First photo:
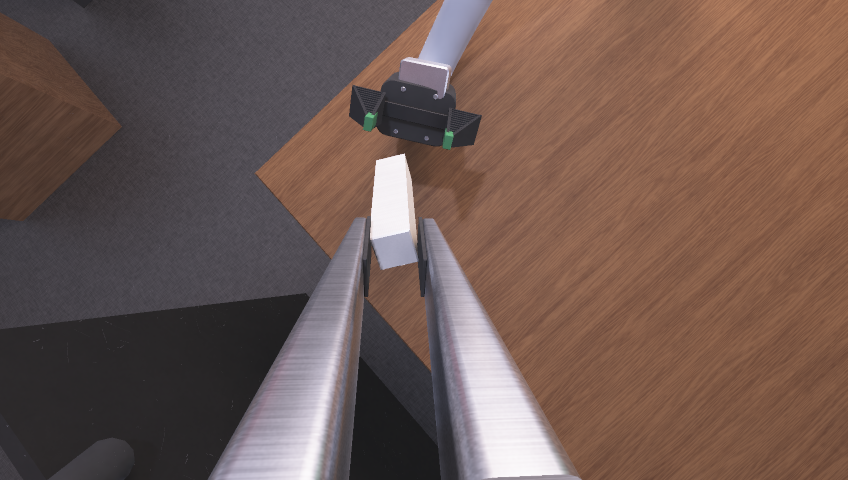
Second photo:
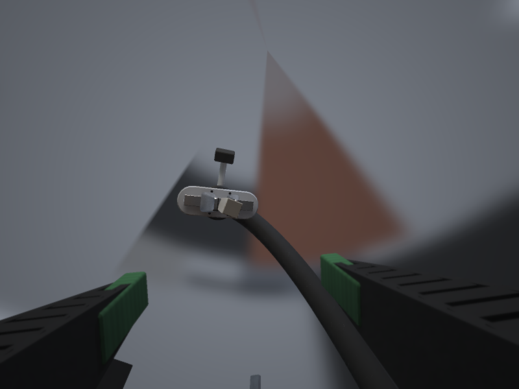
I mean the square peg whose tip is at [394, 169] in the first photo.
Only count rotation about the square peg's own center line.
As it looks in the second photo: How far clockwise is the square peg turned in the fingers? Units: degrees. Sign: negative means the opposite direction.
+16
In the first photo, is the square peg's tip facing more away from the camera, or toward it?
away
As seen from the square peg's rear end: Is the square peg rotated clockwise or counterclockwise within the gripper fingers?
counterclockwise
